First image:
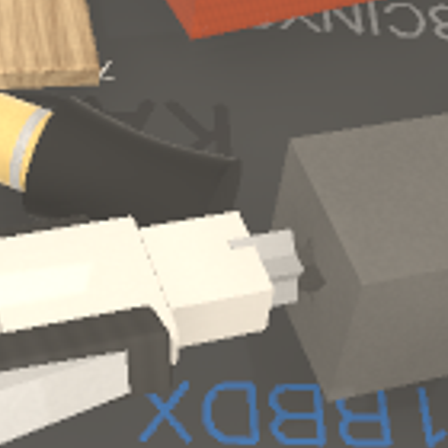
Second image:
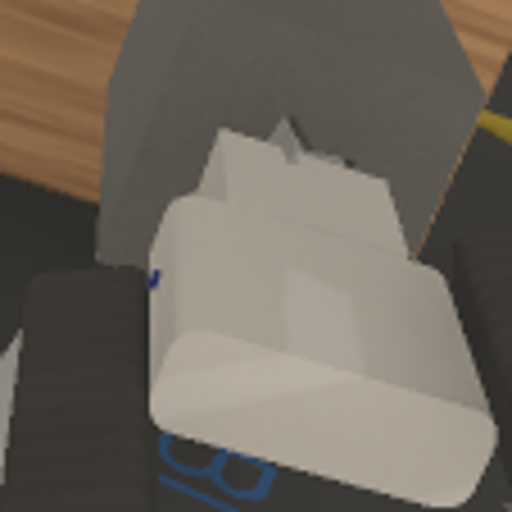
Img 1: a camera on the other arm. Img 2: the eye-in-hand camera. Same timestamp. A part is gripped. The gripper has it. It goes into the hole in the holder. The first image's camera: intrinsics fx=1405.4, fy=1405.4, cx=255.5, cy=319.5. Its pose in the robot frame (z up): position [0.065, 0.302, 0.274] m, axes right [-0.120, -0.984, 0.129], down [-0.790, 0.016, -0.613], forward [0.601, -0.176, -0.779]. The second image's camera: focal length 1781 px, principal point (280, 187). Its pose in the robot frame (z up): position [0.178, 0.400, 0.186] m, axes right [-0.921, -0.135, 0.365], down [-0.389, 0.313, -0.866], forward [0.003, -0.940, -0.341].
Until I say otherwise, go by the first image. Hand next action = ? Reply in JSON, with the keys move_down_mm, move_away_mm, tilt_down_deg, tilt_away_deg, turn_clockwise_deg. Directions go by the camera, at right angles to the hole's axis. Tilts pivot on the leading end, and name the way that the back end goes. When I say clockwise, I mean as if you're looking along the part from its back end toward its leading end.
{"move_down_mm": 1.6, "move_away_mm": 0.1, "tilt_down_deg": 0, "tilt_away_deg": 0, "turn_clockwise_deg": 1}
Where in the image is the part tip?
(290, 262)
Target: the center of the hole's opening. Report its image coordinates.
(308, 272)
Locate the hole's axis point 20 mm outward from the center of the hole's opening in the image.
(160, 300)
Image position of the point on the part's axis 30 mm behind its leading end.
(62, 305)
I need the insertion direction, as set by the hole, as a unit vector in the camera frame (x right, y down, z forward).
[0.93, -0.19, 0.30]
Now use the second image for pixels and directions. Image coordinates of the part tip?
(281, 173)
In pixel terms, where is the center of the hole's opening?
(289, 179)
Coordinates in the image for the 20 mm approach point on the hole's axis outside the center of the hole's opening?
(309, 289)
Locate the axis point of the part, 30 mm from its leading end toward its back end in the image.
(313, 354)
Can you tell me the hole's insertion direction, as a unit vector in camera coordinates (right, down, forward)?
[-0.07, -0.39, 0.92]
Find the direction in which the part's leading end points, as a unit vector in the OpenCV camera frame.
[-0.07, -0.39, 0.92]
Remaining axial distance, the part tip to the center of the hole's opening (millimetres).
2.2 mm
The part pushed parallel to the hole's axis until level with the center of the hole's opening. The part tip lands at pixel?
(279, 163)
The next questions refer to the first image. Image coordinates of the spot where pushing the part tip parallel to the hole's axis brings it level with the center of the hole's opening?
(306, 259)
